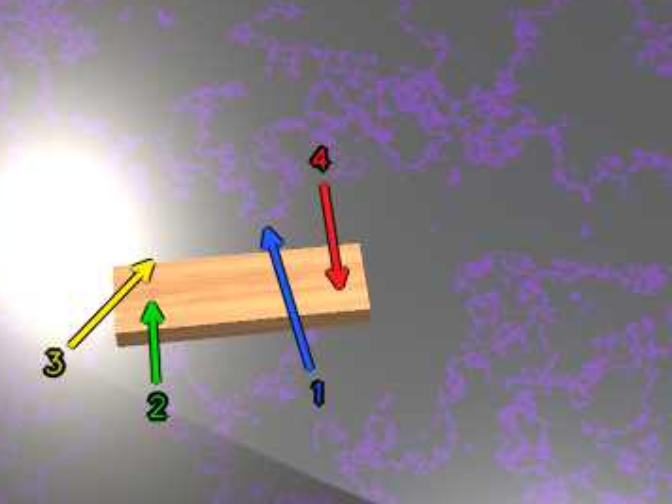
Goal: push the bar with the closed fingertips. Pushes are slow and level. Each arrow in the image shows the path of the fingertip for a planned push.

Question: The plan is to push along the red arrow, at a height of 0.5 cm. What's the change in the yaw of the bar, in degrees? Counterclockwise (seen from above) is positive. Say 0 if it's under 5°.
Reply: -19
